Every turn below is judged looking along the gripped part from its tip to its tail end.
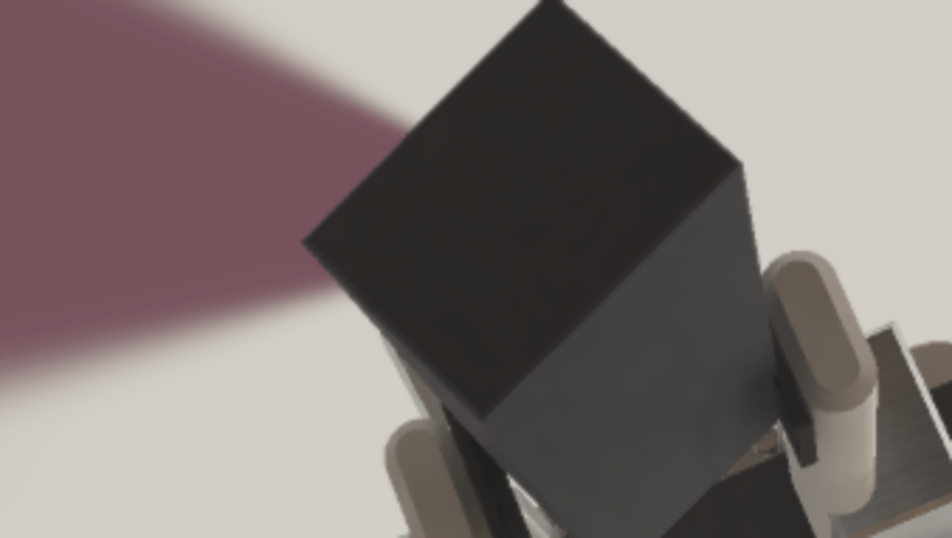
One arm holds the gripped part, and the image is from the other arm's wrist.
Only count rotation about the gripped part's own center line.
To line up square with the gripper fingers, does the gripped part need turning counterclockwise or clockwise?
Clockwise

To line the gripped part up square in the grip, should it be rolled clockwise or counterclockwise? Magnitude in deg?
Clockwise, 22°
